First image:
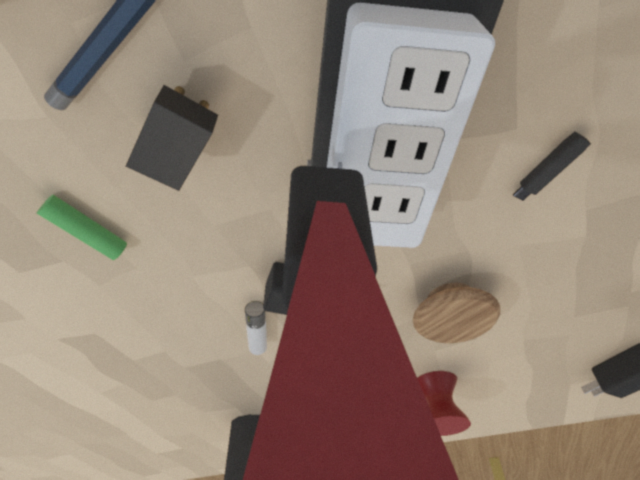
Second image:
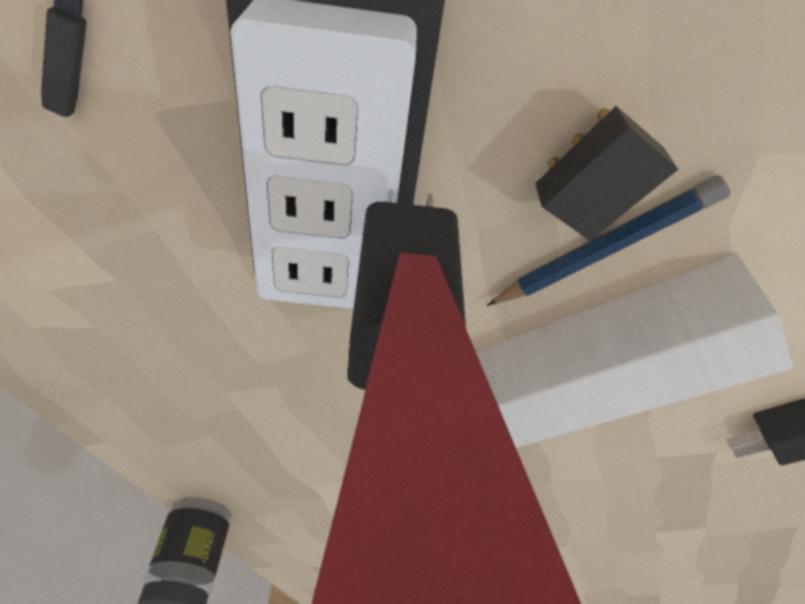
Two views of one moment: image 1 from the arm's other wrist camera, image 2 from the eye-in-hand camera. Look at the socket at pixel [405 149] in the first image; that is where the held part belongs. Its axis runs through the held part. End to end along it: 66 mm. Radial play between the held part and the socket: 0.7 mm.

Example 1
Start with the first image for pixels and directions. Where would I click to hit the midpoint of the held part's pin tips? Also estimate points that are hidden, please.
(323, 166)
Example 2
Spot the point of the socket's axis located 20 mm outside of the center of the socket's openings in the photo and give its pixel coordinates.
(414, 179)
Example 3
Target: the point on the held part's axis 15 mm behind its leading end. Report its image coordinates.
(324, 187)
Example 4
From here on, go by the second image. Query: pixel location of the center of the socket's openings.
(310, 208)
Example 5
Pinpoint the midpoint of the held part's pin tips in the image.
(409, 198)
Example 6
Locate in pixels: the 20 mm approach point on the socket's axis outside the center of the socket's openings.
(299, 245)
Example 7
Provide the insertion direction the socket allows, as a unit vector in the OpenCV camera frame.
[0.04, -0.68, 0.73]
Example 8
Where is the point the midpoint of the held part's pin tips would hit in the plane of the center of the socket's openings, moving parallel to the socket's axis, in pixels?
(409, 195)
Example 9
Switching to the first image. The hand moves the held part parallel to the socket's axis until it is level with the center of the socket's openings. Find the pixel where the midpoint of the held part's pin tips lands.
(323, 164)
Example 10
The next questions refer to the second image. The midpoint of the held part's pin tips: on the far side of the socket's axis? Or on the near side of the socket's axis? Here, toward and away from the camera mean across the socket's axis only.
Near side
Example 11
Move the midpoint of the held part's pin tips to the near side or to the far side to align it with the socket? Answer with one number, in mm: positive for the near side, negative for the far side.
-12.2
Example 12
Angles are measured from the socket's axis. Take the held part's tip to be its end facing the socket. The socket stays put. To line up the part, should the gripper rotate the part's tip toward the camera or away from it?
Rotate the tip 2° away from the camera.
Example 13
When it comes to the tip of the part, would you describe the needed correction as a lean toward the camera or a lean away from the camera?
Away
